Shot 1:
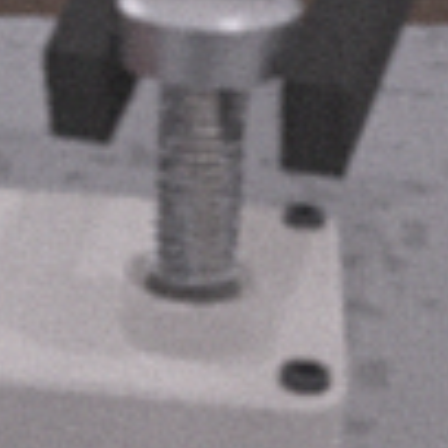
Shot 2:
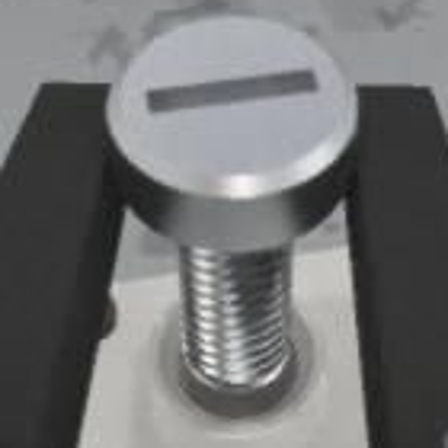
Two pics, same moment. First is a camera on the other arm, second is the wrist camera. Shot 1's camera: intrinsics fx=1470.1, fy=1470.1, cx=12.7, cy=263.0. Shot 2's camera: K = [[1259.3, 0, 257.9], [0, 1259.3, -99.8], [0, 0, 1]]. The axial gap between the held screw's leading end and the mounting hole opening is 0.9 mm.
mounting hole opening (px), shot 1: x=192, y=274
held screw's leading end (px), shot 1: x=193, y=268
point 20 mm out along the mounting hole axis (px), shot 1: x=201, y=139
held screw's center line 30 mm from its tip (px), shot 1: x=206, y=59
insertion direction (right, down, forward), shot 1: [0.00, 0.89, 0.45]
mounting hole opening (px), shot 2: x=236, y=352
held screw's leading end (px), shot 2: x=236, y=347
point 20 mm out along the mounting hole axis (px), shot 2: x=234, y=232
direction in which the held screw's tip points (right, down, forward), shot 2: [0.00, 0.81, 0.59]
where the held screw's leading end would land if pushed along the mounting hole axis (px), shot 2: x=236, y=352
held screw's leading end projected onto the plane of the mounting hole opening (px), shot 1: x=192, y=274
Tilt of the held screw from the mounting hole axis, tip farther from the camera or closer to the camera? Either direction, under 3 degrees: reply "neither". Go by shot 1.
neither
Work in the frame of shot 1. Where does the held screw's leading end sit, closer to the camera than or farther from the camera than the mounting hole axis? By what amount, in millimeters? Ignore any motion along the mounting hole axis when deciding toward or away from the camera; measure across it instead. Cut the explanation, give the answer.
0.0 mm
